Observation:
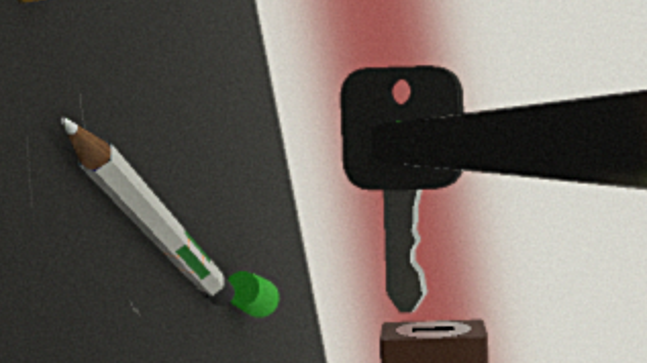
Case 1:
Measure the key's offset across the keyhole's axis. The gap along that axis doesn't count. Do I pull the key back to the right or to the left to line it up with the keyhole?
right
